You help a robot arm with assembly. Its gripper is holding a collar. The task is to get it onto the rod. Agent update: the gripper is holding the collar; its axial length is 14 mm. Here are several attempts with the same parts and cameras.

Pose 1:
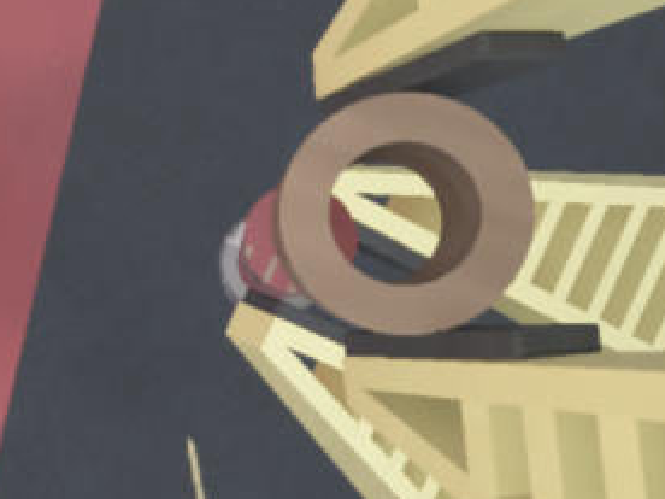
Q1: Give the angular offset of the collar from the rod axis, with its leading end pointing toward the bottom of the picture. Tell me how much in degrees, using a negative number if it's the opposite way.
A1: -2
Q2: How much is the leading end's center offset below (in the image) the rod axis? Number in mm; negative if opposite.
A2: -1.4

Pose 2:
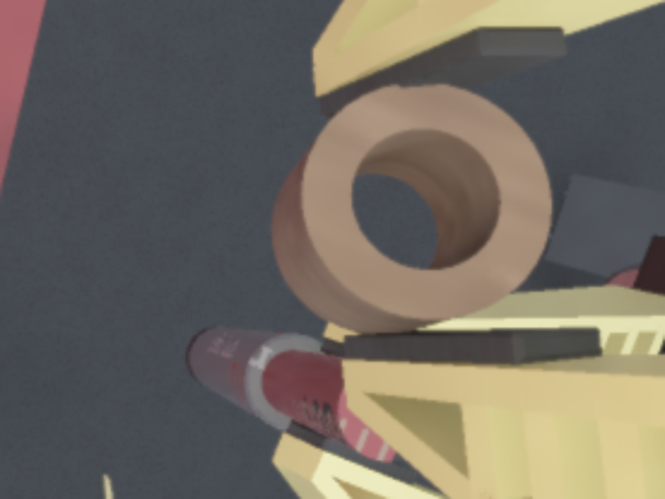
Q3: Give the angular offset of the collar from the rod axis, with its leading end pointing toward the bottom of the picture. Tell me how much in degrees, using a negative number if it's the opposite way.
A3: 6
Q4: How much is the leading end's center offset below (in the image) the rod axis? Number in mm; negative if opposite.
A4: -17.6

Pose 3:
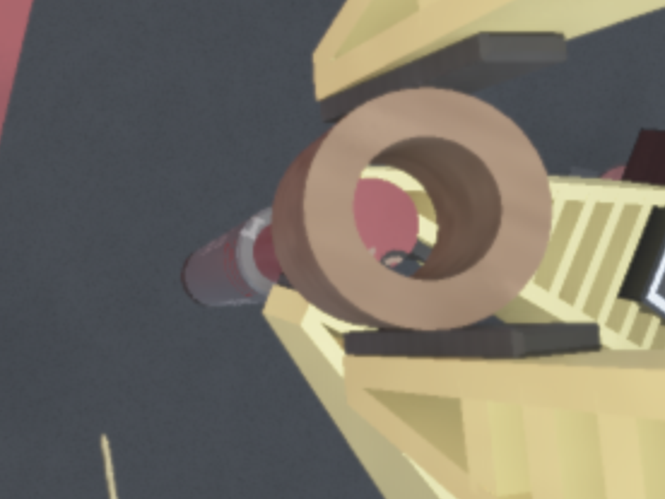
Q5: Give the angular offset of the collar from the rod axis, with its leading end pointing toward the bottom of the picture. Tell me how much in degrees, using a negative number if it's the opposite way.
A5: 0
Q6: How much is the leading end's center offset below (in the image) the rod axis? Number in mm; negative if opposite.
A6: 1.8

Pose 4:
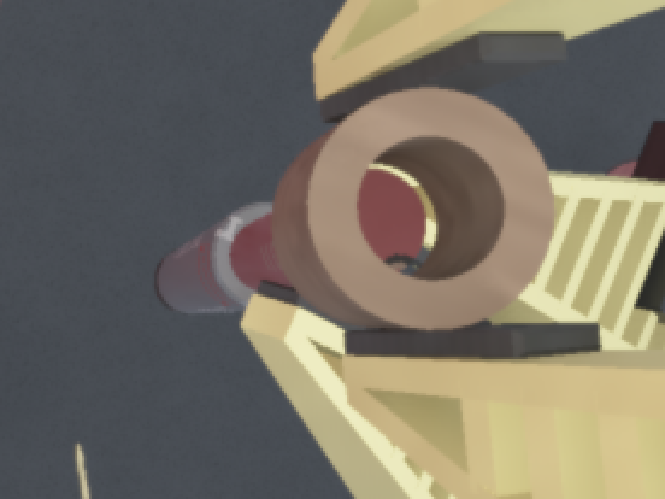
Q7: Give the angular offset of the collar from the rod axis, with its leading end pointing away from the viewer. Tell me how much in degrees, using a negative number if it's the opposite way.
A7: 0
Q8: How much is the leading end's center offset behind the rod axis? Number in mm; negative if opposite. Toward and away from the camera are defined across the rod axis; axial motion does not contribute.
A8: 0.2

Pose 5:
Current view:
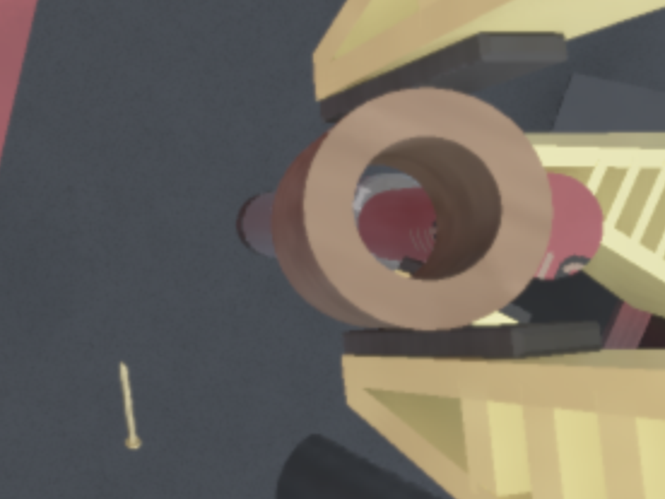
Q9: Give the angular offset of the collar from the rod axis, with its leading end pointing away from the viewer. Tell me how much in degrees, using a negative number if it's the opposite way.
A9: 1
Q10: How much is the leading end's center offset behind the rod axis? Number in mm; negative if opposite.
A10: -18.4

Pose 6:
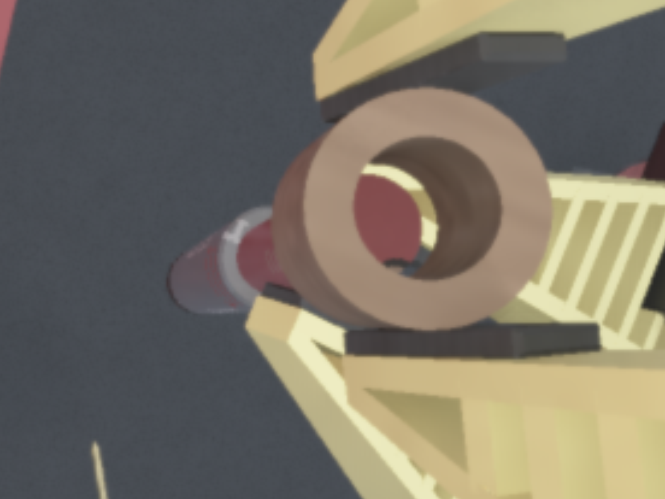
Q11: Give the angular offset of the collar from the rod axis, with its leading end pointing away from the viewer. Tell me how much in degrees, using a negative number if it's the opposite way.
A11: 0
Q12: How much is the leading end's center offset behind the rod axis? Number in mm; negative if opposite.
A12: 0.0

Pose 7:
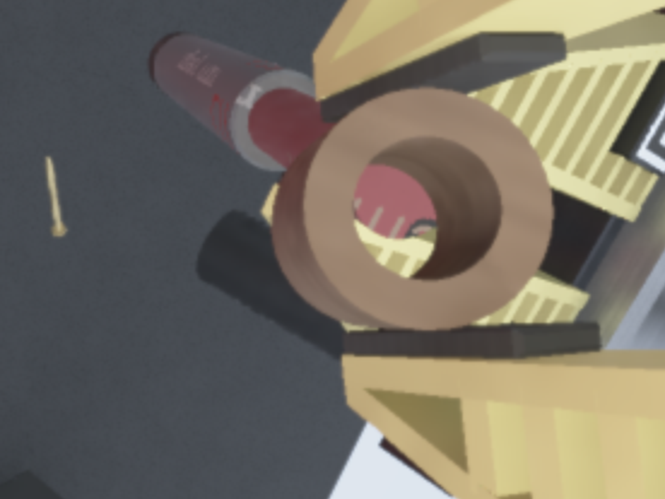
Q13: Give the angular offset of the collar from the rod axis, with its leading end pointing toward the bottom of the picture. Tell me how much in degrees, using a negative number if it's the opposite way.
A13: 19
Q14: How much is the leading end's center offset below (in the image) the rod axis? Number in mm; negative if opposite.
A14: 0.7

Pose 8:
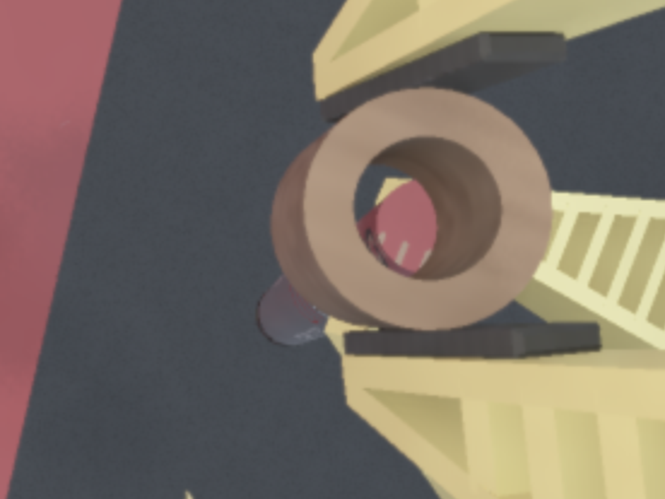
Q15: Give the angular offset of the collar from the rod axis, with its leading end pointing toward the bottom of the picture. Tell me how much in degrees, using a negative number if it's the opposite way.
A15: -4
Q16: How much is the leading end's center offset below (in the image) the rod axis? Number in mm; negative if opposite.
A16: 2.3
